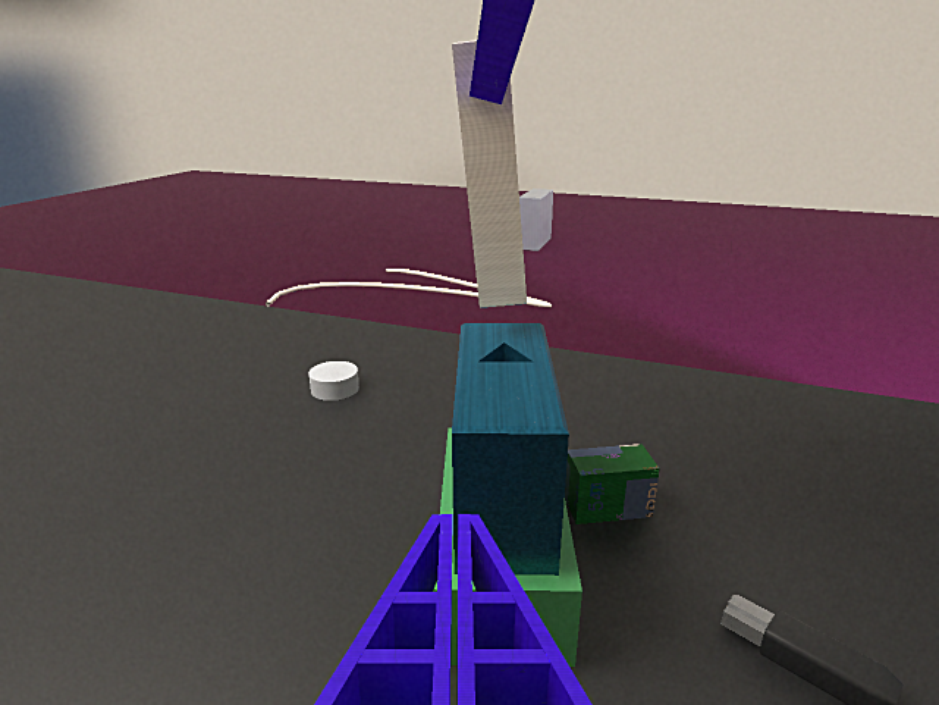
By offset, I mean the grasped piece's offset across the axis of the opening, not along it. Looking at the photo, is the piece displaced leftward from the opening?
Yes

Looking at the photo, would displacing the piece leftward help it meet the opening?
No

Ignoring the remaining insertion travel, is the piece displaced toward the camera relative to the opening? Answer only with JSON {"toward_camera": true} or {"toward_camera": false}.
{"toward_camera": false}

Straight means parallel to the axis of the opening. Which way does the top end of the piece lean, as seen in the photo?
Left

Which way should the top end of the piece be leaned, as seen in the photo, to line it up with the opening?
Right

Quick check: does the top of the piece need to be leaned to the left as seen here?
No.
